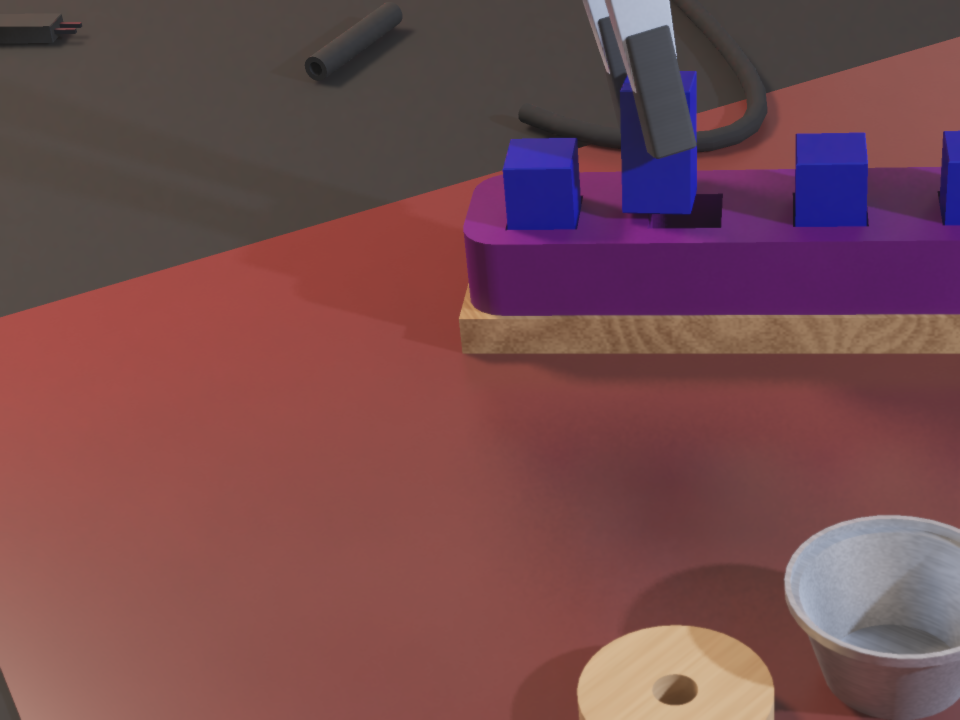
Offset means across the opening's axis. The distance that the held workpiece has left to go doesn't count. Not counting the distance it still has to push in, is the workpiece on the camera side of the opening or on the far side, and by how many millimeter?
On the far side, 2.6 mm.

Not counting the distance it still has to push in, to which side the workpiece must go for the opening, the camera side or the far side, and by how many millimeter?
To the camera side, 2.6 mm.

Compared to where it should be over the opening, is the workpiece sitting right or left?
left

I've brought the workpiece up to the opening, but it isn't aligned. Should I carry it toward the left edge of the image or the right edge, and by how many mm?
The right edge, 5.9 mm

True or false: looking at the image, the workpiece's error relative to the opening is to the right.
False

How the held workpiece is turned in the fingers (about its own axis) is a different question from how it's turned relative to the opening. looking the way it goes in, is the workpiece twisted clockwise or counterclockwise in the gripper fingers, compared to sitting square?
clockwise

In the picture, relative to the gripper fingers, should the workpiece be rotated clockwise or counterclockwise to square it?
It should be rotated counterclockwise.

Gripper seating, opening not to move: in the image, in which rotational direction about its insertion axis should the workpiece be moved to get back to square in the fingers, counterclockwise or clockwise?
Counterclockwise

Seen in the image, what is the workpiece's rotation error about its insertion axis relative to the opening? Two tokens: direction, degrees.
clockwise 3

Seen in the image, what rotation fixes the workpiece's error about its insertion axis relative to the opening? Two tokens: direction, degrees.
anticlockwise 3

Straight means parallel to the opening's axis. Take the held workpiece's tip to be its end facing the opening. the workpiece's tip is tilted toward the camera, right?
yes

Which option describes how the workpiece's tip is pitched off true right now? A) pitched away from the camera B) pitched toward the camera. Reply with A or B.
B

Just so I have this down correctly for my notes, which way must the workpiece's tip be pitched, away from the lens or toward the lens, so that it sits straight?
Away
